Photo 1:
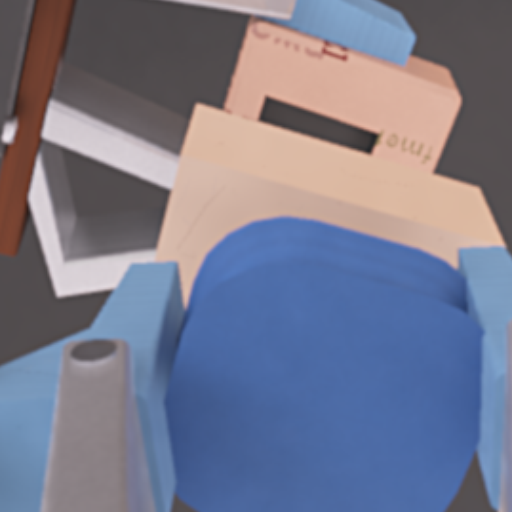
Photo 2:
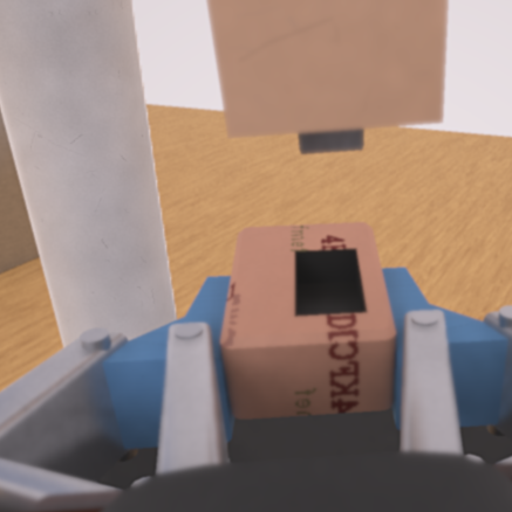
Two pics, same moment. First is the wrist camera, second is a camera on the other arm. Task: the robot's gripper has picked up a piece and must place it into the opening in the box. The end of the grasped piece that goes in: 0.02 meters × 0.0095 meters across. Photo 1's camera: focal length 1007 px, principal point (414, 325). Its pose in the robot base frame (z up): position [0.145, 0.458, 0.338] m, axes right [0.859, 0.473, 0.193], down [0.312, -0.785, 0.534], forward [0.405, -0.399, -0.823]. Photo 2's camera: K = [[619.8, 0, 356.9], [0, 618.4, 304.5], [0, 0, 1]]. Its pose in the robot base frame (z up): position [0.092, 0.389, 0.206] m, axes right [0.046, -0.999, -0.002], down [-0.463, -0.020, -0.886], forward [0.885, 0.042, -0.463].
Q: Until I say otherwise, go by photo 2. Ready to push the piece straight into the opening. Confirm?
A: Yes. It's lined up and straight, so guide it straight in.

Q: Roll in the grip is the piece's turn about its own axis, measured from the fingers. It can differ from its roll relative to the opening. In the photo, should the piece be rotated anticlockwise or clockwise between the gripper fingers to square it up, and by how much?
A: It should be rotated 20° anticlockwise between the fingers.

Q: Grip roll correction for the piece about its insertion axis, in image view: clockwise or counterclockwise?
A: counterclockwise

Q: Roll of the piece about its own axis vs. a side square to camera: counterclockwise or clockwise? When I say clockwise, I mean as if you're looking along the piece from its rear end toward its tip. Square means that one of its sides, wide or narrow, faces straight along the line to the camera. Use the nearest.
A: counterclockwise
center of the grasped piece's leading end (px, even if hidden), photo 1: (317, 205)
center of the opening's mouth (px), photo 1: (313, 143)
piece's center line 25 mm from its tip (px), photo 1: (320, 267)
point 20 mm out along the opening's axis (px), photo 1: (314, 182)
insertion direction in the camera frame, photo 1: [-0.09, -0.49, 0.86]
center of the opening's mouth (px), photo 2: (328, 279)
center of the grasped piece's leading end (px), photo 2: (327, 131)
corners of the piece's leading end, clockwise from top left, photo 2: (297, 115), (349, 111), (362, 149), (301, 154)
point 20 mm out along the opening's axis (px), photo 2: (324, 177)
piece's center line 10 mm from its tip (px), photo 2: (323, 66)
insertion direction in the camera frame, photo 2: [0.01, 0.83, 0.56]
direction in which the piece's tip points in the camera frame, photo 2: [0.03, 0.83, 0.56]
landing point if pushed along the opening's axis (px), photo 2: (332, 276)
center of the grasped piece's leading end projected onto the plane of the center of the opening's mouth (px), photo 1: (316, 149)
